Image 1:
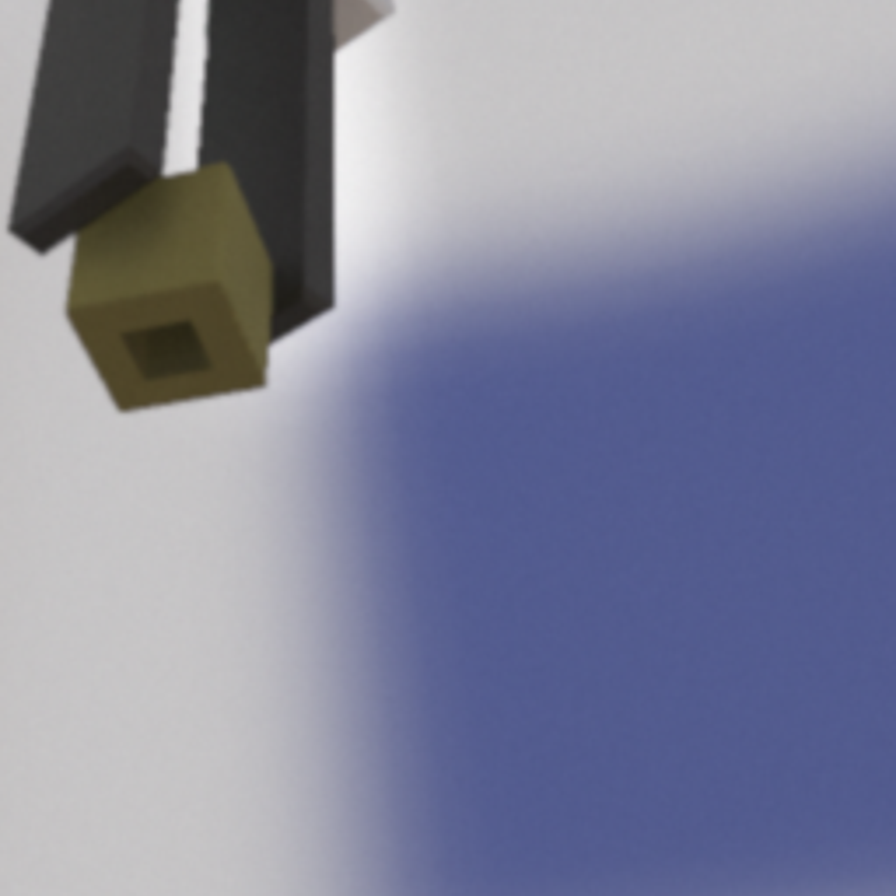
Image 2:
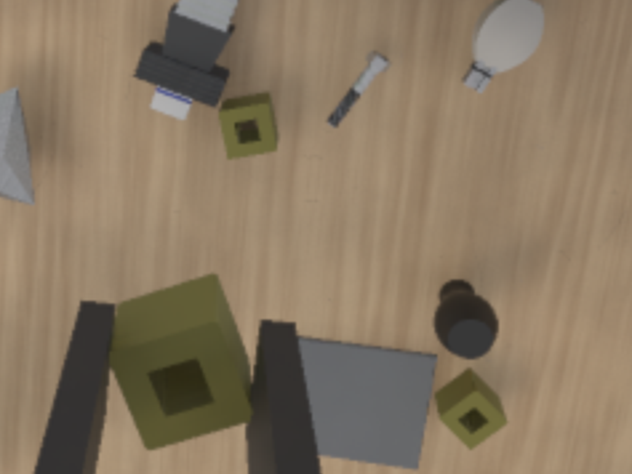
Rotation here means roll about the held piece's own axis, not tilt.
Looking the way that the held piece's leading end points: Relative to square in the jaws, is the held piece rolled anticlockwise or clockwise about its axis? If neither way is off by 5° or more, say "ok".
Anticlockwise
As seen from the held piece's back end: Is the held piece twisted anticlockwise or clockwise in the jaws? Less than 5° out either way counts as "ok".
Anticlockwise
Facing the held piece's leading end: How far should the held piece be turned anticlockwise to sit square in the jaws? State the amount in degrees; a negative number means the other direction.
25
